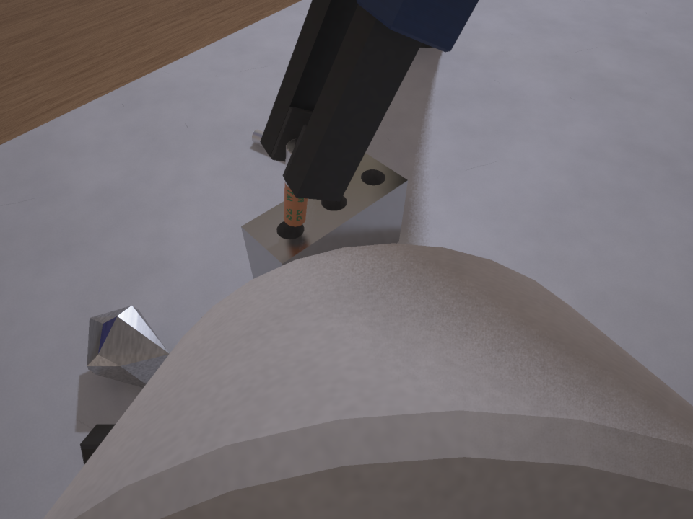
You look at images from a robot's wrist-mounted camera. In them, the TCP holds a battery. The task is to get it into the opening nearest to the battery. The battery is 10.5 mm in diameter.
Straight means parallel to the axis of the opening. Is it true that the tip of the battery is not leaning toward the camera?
Yes
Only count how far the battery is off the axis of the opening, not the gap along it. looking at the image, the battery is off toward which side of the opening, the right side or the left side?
the right side
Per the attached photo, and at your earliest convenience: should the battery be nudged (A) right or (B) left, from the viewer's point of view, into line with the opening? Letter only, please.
B
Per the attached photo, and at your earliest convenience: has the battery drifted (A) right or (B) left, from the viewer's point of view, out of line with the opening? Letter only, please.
A
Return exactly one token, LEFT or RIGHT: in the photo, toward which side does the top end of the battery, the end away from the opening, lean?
RIGHT
